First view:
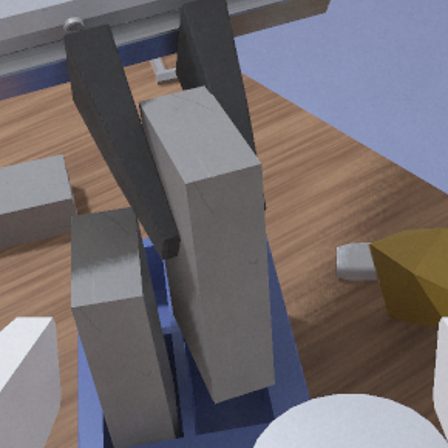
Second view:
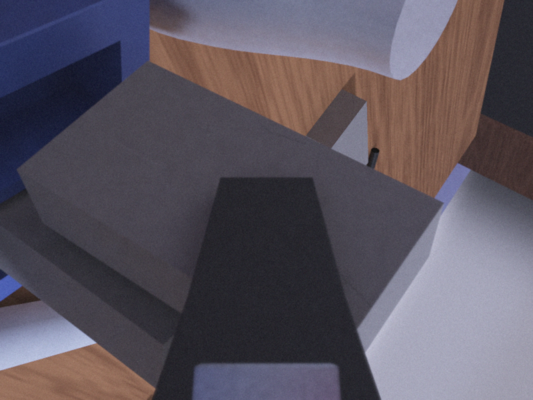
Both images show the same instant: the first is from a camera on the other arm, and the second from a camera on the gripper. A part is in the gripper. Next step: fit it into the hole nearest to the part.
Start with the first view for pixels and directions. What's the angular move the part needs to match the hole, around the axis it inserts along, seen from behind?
12 degrees clockwise
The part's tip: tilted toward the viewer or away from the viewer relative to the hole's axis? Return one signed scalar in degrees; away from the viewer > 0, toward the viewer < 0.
1
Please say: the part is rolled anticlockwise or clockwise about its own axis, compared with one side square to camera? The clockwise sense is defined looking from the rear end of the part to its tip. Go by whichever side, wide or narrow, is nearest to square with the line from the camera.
Anticlockwise
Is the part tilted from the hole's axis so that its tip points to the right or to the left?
Left
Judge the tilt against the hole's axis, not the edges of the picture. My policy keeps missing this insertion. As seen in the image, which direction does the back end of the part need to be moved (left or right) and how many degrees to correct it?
Left, 2 degrees
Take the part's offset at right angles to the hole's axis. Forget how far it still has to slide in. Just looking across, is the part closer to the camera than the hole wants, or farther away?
closer
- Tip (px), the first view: (221, 348)
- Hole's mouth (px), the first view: (226, 373)
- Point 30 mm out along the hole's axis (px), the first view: (214, 300)
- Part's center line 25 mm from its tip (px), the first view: (214, 284)
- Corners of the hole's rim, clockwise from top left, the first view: (182, 331), (252, 319), (275, 421), (195, 435)
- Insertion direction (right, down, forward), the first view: [0.09, 0.73, 0.68]
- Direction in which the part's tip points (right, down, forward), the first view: [0.06, 0.72, 0.69]
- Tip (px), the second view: (96, 140)
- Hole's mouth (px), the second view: (51, 119)
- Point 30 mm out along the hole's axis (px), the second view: (148, 179)
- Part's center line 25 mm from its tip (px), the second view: (182, 189)
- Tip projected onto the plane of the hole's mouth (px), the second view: (57, 116)
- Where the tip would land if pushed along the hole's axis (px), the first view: (226, 377)
